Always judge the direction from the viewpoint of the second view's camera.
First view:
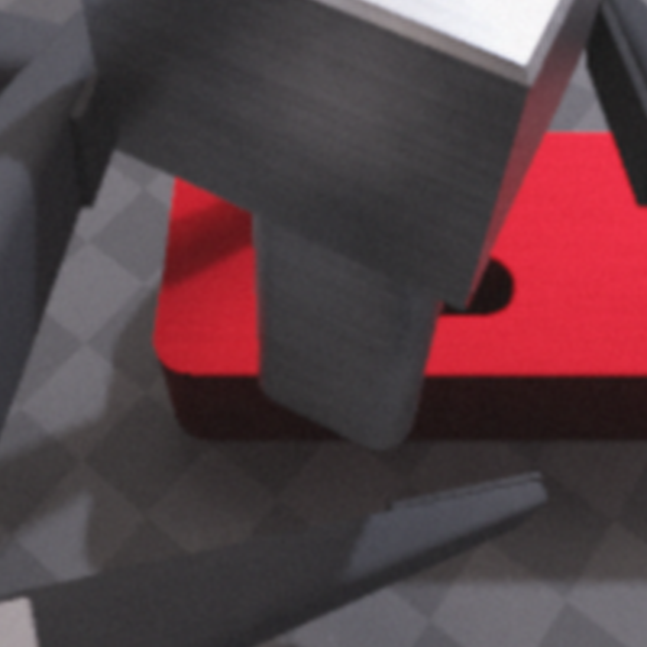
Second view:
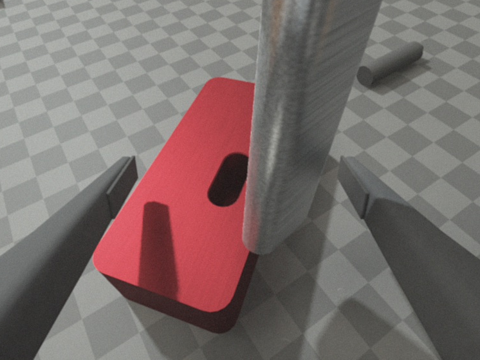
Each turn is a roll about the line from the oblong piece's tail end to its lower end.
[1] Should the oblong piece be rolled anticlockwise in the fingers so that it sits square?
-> Yes
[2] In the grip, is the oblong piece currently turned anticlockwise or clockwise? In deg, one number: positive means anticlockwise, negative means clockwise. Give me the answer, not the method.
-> -25.6
